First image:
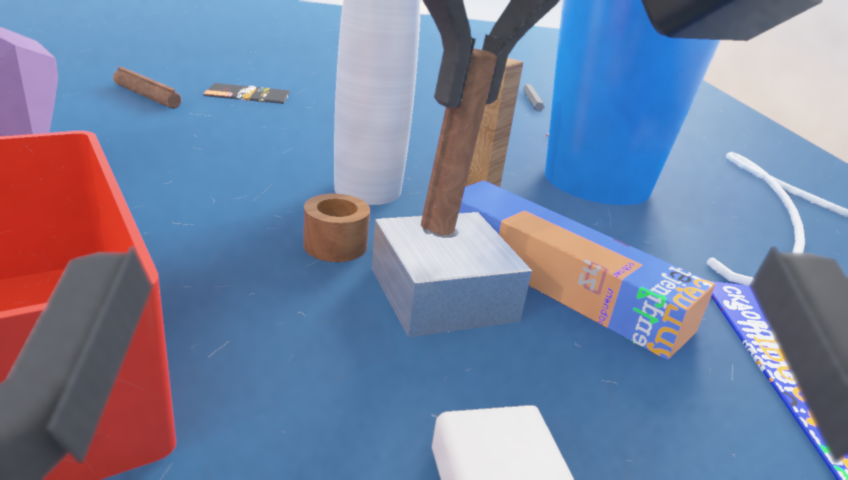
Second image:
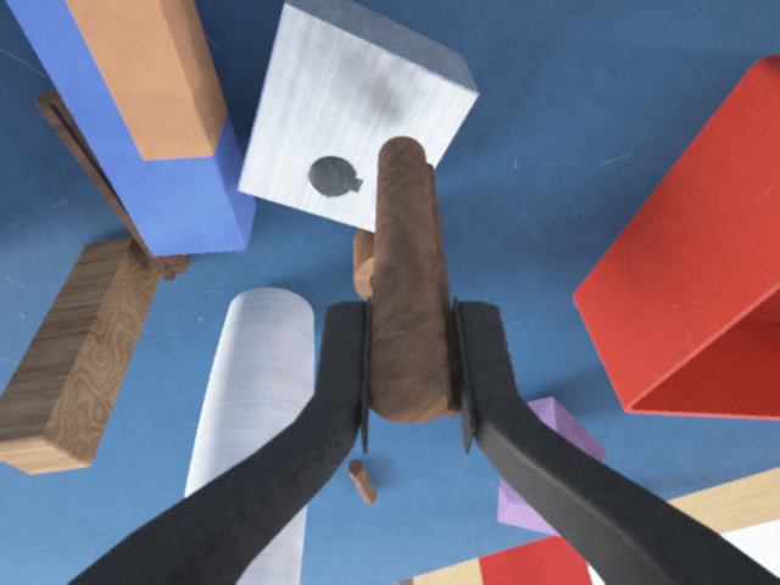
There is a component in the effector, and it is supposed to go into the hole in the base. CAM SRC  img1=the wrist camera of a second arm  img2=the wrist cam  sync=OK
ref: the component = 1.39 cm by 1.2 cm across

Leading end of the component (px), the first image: (439, 228)
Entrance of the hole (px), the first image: (443, 230)
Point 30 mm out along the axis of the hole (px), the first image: (452, 166)
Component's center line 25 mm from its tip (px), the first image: (453, 169)
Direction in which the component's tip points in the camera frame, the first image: [-0.19, 0.87, 0.45]
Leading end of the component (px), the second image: (401, 157)
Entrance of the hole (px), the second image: (332, 178)
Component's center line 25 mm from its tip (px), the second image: (403, 218)
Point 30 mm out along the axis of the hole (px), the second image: (331, 249)
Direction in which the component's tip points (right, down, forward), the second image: [0.00, -0.72, 0.70]
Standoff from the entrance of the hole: 12.3 mm
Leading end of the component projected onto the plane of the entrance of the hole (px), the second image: (397, 132)
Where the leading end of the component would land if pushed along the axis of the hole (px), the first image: (435, 255)

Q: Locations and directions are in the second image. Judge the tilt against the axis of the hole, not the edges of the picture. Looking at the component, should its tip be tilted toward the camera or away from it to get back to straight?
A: toward

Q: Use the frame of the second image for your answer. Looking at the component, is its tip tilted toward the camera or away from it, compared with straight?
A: away

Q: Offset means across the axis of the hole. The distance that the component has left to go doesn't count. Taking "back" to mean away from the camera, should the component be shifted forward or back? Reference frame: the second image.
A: back

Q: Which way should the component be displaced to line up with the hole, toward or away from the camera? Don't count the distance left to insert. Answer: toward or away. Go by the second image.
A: away

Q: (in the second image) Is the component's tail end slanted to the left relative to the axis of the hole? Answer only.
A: Yes

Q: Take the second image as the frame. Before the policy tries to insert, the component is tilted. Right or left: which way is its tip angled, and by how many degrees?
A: Right, 4.2 degrees

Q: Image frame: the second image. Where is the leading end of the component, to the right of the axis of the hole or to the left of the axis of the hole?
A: Right

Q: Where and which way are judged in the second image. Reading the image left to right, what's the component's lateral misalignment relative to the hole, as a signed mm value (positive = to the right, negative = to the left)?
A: +18.7 mm

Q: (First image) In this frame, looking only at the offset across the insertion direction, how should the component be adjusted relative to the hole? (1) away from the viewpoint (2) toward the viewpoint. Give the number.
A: 1

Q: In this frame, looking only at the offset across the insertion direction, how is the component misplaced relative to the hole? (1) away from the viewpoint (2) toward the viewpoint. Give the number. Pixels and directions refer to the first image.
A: 2
